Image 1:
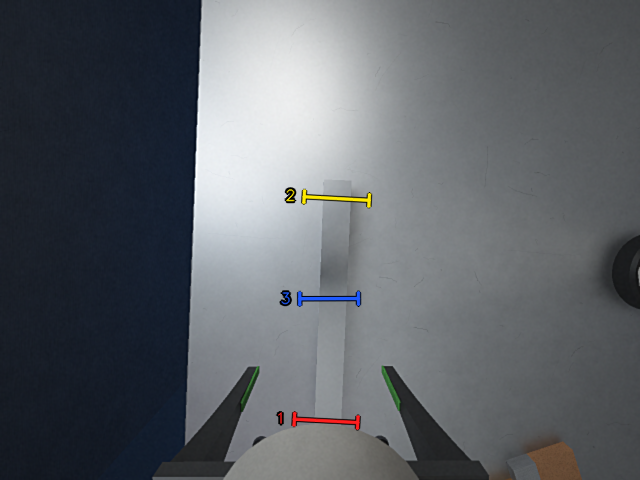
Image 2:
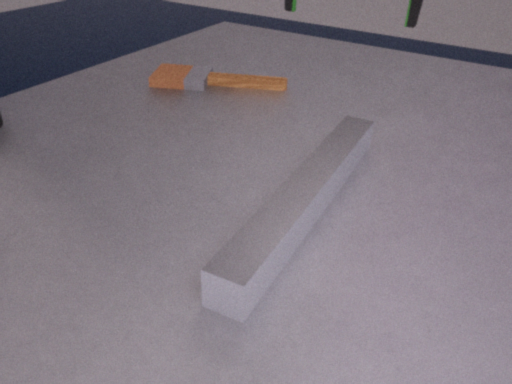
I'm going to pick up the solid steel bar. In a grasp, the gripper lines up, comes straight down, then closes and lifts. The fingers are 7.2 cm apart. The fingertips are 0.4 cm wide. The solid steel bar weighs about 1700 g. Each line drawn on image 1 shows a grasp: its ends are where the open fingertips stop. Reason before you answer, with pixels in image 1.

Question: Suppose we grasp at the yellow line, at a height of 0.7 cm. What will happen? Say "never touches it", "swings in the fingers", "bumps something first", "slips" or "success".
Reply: Open fingertips: [304, 196] and [369, 200]
Way in: clear.
The fingers overlap it by 2.1 cm from their tips.
Width at the pads: 2.8 cm
Once gripped, the pads press on it head-on.
Weight: about 1700 g
Center of mass: [331, 305], 11.8 cm horizontally from the middle of where it's gripped
That's more twist than the pads can resist.
Answer: swings in the fingers
